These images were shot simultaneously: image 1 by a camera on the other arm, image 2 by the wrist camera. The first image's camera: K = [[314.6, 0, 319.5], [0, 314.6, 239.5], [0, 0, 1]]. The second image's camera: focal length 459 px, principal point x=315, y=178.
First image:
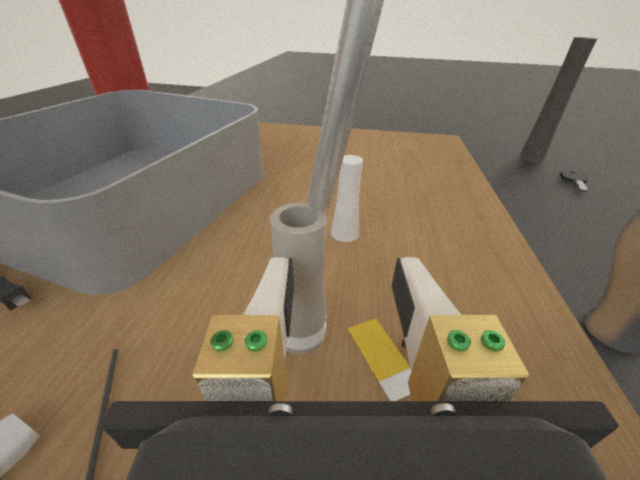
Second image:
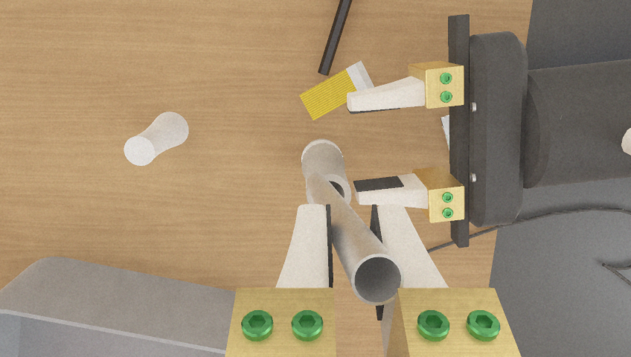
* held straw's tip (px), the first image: x=319, y=202
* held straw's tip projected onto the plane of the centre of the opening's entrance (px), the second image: x=316, y=181
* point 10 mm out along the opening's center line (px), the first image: x=298, y=193
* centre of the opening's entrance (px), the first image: x=298, y=216
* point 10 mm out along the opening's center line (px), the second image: x=330, y=202
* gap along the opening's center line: 3.1 mm
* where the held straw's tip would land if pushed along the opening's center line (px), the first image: x=319, y=209
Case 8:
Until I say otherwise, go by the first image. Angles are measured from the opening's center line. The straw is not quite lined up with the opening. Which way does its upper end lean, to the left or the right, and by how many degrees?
To the right, 9.3°
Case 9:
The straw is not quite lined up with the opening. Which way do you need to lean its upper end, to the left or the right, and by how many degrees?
To the left, 9.3°
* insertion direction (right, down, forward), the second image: [-0.04, -0.29, 0.96]
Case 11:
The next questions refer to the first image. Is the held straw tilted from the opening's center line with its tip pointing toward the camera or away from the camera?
away
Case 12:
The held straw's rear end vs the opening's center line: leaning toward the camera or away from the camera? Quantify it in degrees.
3.8° toward
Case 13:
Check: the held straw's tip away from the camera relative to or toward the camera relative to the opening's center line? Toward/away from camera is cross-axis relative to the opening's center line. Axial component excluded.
away
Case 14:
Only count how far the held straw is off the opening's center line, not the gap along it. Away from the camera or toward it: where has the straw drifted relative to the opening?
Away from it
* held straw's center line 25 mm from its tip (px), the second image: x=322, y=191
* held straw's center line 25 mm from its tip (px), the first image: x=333, y=141
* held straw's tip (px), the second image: x=316, y=183
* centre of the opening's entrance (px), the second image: x=329, y=195
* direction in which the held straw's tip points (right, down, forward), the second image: [-0.08, -0.12, 0.99]
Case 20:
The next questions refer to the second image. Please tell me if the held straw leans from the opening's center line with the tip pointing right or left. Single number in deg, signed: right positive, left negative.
-4.1
